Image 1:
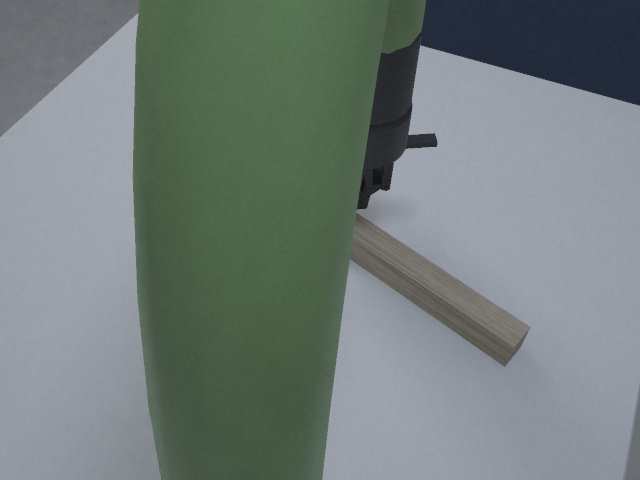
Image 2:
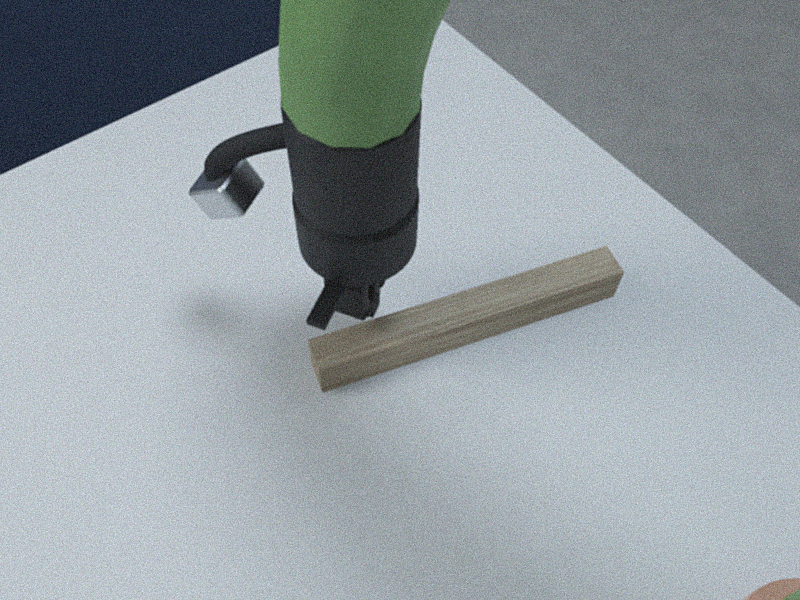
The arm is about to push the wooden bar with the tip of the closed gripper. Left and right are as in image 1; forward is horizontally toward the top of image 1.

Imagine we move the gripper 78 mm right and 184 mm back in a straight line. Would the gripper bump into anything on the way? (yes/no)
no
